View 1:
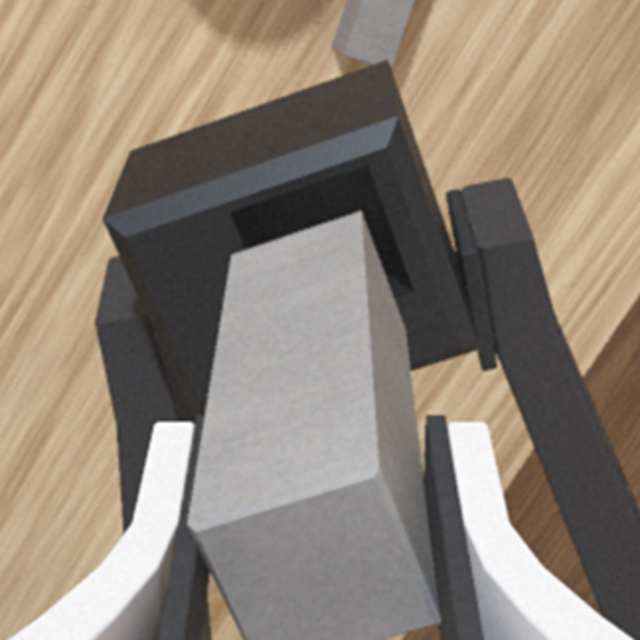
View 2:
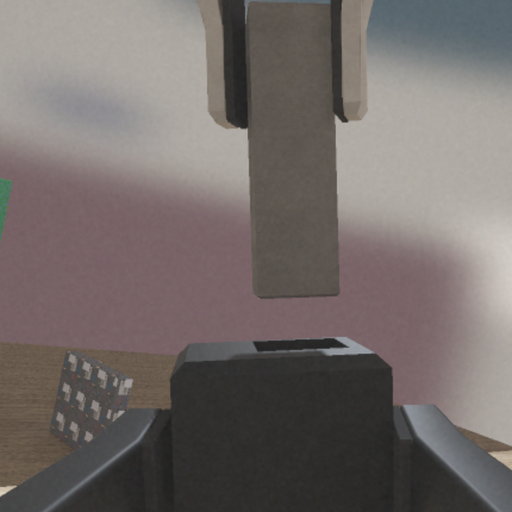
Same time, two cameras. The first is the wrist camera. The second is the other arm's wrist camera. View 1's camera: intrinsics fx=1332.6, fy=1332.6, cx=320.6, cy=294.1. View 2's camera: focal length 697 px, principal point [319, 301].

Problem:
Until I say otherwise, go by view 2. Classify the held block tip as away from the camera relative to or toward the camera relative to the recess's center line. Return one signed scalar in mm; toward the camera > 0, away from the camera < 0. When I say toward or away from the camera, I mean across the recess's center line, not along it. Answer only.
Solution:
0.5
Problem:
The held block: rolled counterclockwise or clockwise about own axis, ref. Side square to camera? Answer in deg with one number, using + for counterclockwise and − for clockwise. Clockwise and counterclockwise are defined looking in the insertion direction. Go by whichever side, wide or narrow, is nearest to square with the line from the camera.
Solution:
7
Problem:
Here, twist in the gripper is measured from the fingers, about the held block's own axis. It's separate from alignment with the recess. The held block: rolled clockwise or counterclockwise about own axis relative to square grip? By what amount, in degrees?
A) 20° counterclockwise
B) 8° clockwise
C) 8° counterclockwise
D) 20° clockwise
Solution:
A
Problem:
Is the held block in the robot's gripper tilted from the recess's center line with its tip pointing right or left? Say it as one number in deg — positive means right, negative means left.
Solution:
0
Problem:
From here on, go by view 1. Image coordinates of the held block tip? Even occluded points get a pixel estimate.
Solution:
[319, 290]
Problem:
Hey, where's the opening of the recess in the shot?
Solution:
[323, 252]
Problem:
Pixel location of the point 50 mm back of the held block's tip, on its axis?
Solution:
[317, 531]
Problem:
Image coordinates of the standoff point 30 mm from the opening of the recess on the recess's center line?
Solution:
[323, 362]
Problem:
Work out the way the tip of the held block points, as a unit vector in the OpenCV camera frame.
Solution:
[0.00, -0.41, 0.91]
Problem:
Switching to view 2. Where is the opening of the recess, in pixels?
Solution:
[298, 344]
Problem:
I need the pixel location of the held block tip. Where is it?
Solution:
[294, 296]
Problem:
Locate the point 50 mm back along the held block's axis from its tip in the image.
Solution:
[287, 49]
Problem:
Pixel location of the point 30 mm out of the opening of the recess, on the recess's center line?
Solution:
[294, 199]
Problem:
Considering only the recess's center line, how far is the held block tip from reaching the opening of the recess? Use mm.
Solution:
10.1 mm
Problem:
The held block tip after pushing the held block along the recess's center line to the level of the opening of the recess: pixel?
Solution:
[295, 344]
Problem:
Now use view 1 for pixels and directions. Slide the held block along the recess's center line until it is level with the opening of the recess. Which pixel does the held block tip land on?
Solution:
[319, 257]
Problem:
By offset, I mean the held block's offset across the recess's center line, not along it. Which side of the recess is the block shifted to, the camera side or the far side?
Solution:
The far side, 0.7 mm.
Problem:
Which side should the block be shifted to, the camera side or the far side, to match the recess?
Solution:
The camera side, 0.7 mm.
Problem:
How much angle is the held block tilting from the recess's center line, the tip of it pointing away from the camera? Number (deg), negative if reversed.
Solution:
0
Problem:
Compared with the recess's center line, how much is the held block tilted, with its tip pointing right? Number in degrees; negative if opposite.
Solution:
0
